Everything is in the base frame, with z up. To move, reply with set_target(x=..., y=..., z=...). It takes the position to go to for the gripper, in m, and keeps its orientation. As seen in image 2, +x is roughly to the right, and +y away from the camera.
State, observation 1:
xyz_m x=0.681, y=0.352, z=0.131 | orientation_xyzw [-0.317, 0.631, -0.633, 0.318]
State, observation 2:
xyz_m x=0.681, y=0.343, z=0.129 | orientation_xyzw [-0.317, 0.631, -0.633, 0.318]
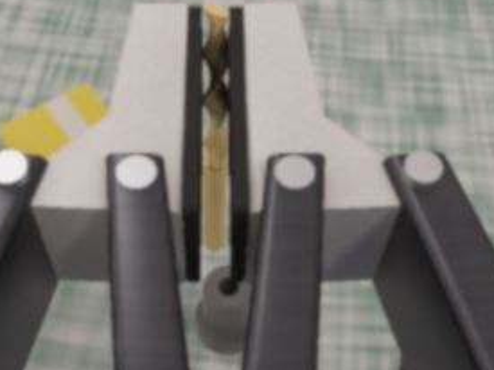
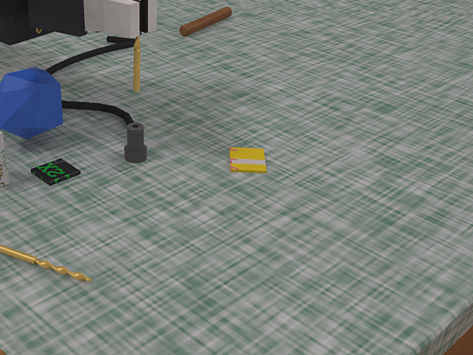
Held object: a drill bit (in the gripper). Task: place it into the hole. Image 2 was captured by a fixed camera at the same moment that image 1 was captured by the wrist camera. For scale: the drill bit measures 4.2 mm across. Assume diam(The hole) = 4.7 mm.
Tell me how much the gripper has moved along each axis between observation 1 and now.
x=0.000, y=-0.009, z=-0.002
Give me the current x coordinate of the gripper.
0.681 m
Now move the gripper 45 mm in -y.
set_target(x=0.681, y=0.298, z=0.129)
